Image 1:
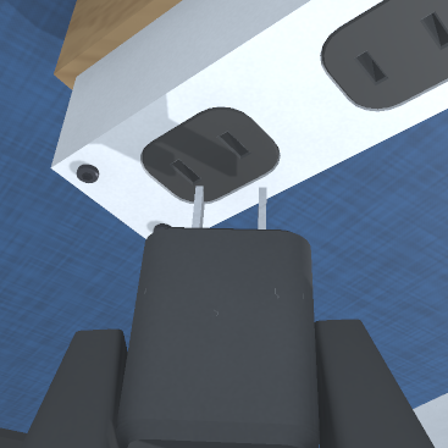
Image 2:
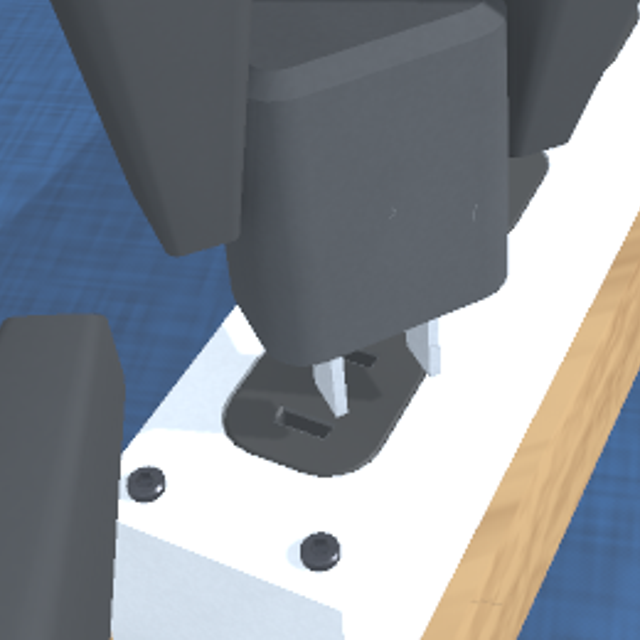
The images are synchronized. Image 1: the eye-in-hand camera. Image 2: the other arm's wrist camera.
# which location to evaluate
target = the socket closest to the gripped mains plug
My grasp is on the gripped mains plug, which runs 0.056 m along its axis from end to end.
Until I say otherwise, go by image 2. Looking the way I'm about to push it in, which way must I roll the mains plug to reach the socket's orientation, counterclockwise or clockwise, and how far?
Counterclockwise, 37.8°.
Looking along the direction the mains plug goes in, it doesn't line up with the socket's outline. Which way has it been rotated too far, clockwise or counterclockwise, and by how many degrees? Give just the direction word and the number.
clockwise 37.8
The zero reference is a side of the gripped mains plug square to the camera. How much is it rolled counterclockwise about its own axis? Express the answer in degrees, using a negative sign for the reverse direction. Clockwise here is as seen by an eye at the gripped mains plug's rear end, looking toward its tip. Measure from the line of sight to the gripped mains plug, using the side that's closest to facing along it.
22.9
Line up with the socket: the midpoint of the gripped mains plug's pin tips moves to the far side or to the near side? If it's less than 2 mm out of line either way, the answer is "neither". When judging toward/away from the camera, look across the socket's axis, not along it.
Far side
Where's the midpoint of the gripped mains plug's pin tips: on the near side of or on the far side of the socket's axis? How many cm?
0.38 cm to the near side
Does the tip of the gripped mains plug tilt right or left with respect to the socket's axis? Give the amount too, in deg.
0.7 degrees right
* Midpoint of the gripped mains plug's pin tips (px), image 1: (231, 196)
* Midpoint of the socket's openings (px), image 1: (209, 159)
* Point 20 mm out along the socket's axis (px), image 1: (204, 235)
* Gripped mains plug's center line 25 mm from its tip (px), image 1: (225, 296)
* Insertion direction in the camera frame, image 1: [0.04, -0.74, 0.67]
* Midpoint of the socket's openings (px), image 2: (327, 386)
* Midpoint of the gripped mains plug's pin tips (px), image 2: (378, 380)
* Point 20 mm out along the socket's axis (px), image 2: (317, 270)
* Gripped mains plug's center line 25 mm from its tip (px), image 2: (366, 227)
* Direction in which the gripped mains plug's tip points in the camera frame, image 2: [0.05, 0.82, 0.57]
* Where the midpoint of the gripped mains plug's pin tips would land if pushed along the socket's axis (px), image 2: (379, 405)
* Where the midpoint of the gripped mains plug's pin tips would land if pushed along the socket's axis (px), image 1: (231, 180)
